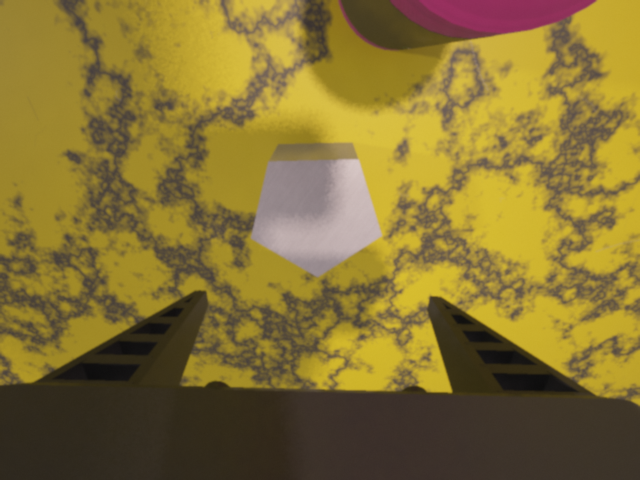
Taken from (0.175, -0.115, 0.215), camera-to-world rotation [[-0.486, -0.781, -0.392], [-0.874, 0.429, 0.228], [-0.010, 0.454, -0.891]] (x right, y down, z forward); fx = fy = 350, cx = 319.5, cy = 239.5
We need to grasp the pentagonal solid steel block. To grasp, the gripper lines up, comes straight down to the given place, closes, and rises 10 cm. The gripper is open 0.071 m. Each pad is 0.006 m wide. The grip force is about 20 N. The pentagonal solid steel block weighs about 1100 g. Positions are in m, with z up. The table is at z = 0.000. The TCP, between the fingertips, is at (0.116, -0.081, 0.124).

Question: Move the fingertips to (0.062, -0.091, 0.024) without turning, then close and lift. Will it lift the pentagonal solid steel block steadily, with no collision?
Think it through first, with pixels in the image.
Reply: Open fingertips: (319, 257) and (432, 260)
Their height above the table: 0.024 m
Way in: a finger hits the pentagonal solid steel block at (318, 276).
Answer: No.

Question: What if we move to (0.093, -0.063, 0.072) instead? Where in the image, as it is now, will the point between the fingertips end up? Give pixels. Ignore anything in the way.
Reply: (310, 283)

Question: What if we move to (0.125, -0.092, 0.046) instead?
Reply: (330, 185)

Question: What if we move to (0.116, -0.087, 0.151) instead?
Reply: (338, 356)
